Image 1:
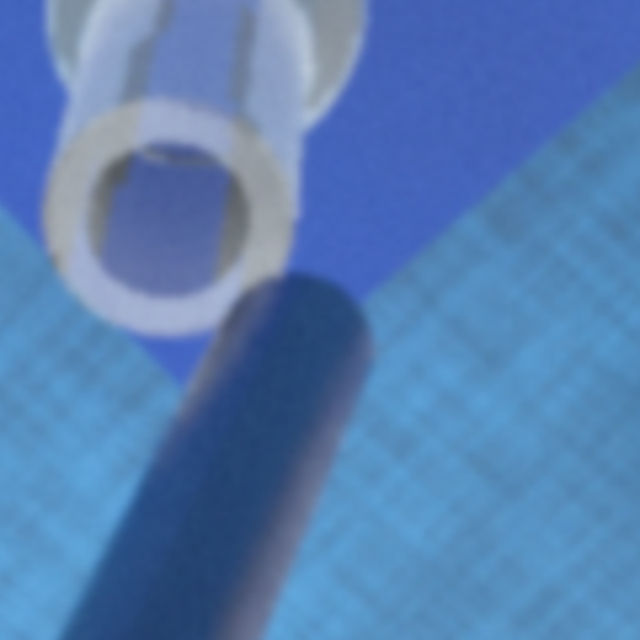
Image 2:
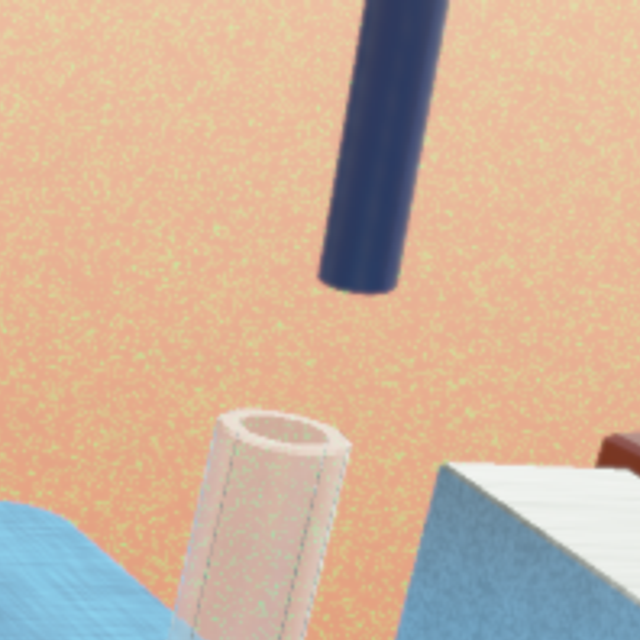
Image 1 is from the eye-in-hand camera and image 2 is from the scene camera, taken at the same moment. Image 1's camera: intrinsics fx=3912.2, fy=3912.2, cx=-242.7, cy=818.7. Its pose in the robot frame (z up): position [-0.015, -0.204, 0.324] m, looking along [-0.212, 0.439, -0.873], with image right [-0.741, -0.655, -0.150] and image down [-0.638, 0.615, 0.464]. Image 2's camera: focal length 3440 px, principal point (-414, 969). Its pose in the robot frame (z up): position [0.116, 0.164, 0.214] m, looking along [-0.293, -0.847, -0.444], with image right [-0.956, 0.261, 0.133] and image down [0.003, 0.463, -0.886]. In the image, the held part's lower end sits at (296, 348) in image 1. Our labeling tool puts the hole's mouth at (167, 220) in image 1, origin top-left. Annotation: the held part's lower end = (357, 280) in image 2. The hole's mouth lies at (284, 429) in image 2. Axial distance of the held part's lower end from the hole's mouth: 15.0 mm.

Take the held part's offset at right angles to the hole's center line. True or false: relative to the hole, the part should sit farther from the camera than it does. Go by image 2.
False

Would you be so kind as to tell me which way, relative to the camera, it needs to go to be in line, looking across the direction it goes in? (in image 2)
Toward the camera

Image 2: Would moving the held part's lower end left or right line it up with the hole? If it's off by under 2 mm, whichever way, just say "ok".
left

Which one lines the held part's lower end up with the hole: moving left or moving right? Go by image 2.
left

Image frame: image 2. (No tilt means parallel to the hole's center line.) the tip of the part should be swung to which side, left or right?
left

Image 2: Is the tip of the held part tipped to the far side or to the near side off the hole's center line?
far side

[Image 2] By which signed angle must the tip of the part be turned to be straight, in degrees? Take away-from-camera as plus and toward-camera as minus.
-6.4°
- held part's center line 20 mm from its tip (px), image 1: (231, 487)
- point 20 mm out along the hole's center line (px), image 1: (145, 350)
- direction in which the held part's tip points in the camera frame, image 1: [0.27, -0.44, 0.86]
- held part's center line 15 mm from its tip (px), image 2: (382, 138)
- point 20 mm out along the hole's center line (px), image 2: (328, 239)
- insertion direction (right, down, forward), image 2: [-0.13, 0.89, 0.44]
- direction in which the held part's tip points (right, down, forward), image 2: [-0.05, 0.85, 0.53]
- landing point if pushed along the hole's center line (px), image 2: (324, 419)
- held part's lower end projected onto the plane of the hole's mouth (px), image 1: (304, 251)

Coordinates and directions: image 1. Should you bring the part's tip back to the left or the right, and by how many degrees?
The left, 7.2°

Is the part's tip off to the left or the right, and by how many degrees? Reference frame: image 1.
The right, 7.2°

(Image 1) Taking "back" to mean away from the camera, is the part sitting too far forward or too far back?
too far back

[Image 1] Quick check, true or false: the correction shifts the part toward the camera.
True
